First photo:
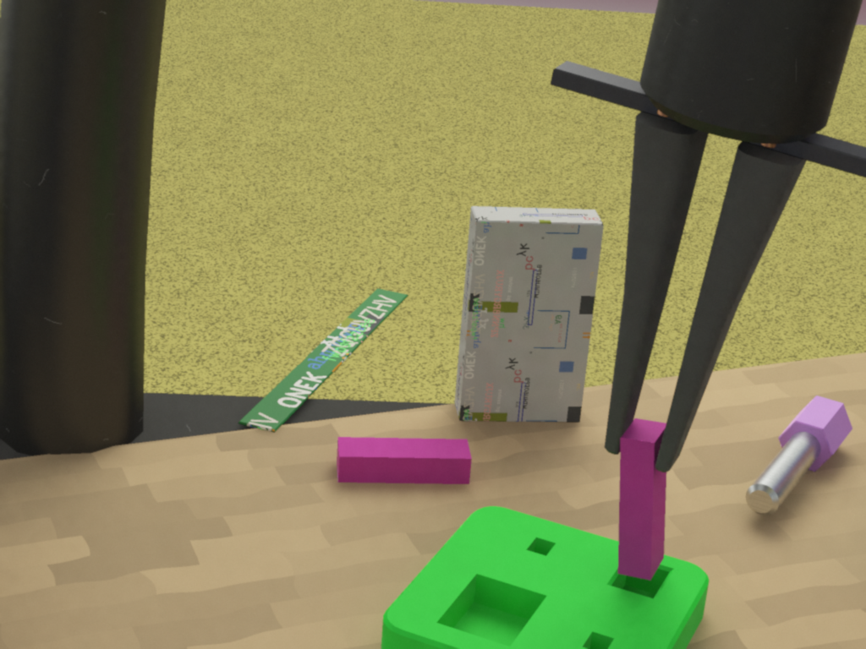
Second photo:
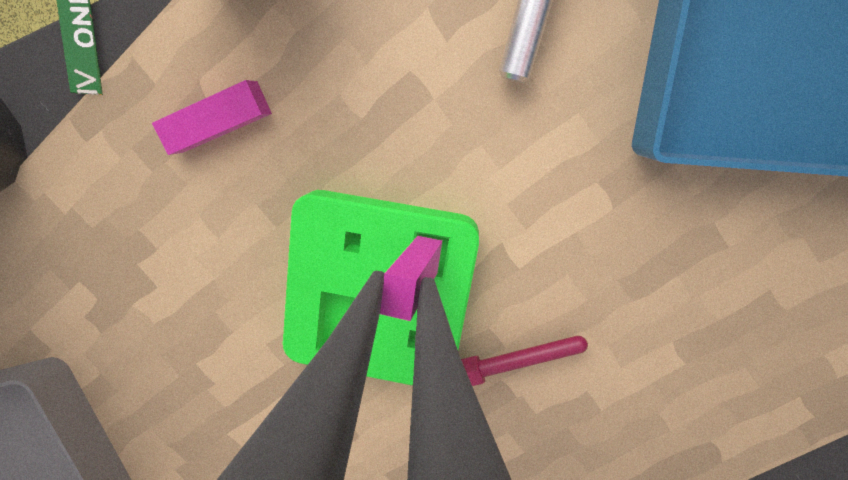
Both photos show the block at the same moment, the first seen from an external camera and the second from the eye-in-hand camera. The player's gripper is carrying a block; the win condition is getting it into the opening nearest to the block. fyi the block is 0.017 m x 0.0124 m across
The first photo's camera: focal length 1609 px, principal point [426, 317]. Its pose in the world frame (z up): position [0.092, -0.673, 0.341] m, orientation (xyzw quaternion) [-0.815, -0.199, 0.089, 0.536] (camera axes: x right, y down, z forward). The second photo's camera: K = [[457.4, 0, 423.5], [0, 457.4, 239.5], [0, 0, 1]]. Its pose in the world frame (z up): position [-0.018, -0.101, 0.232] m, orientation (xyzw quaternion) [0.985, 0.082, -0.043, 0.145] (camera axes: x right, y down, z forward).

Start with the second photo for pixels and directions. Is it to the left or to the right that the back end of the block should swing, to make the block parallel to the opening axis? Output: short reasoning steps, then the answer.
Tip at [427, 254]
50 mm back along its center line: [401, 292]
If it were straight, that would be at [414, 294]
The difference has a component of 13.2 px to the left
At about 2.59 px/mm, that's 13.2 / 2.59 = 5.1 mm
Its back end leans asin(5.1 / 50) = 6° that way, so its tip points to the right
=> Right
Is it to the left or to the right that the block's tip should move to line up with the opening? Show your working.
Tip at [427, 254], opening at [429, 256]
Gap along the axis ≈ 3.3 mm
Pushed straight in, it lands at [428, 252]
Its miss has a component of 2.4 px to the left
Scale that way ≈ 2.01 px/mm
Offset = 2.4 / 2.01 = 1.2 mm
=> Right
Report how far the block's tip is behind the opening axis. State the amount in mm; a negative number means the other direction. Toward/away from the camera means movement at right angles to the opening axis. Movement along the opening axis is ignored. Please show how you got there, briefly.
The second photo: tip at [427, 254], opening at [429, 256]
The first photo: tip at [641, 565], opening at [640, 576]
Let g be the gap along the axis, d the offset away from the second photo's camera, and s the offset to the right in the second photo
s ≈ -1.2 mm
In the second photo it looks -0.5 mm out along the axis: 0.33 g + 0.94 d + 0.01 s = -0.5
In the first photo it looks 3.9 mm out along the axis: 0.84 g - 0.5 d - 0.2 s = 3.9
Solving: g = 3.3 mm, d = -1.7 mm
=> -1.7
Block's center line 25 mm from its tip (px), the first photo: [642, 505]
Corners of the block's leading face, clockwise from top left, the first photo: [631, 551], [663, 558], [650, 580], [617, 573]
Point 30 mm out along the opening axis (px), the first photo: [651, 506]
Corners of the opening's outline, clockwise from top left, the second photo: [416, 233], [449, 239], [442, 278], [410, 272]
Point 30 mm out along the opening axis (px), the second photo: [422, 277]
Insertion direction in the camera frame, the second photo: [0.11, -0.28, 0.95]
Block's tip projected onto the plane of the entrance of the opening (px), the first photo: [639, 573]
